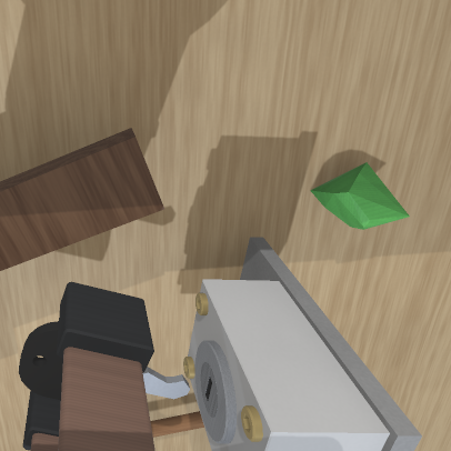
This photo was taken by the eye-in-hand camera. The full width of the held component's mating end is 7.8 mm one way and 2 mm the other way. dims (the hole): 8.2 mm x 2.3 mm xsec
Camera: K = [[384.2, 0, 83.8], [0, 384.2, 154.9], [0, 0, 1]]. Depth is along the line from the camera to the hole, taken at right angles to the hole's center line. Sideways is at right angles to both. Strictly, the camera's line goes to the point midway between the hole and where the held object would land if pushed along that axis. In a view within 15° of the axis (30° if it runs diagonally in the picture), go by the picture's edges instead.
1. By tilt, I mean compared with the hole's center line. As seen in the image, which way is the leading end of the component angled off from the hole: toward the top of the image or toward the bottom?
bottom
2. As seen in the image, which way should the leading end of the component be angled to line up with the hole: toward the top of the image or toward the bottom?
top
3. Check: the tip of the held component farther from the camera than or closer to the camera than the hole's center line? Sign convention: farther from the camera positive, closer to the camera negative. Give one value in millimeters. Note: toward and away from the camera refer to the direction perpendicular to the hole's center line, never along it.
-1.3
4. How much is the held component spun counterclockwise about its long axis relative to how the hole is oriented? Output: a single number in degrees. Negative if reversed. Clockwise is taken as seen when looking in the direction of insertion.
0
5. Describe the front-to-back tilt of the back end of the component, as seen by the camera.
Leaning toward the camera
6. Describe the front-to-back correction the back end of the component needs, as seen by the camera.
Leaning away from the camera
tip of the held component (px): (187, 388)
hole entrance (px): (208, 388)
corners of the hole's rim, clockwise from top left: (209, 375), (212, 382), (207, 402), (205, 394)
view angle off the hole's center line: 72 degrees
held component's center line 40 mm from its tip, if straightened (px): (48, 386)
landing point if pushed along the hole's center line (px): (210, 389)
